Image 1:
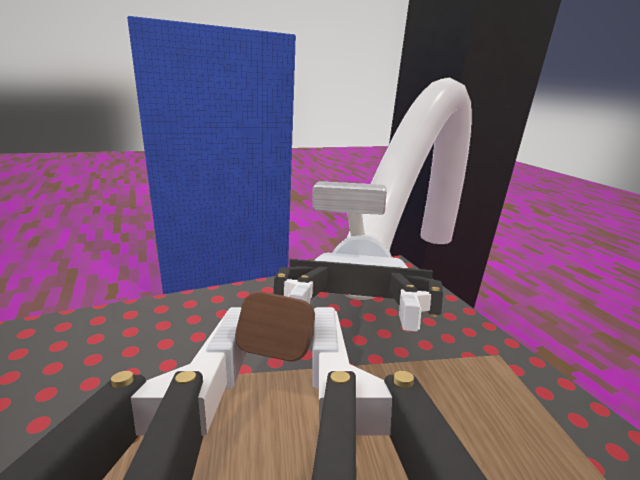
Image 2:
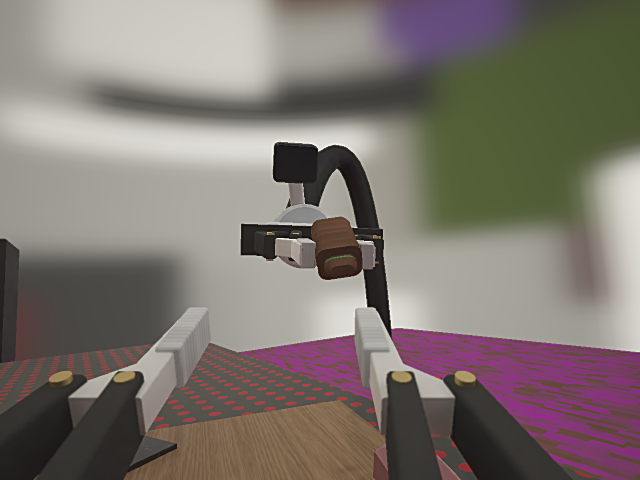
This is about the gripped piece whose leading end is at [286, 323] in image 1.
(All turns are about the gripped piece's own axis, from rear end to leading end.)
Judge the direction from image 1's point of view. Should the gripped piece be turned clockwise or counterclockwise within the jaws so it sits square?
counterclockwise
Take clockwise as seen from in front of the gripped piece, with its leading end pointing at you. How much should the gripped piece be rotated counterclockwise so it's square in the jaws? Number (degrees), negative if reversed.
-11
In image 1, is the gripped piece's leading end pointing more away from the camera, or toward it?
away
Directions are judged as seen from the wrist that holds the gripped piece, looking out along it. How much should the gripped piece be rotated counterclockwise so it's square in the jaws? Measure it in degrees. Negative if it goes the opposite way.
11
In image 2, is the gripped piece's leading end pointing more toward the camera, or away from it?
toward
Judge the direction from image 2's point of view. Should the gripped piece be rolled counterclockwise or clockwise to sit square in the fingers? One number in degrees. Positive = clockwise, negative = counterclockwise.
11
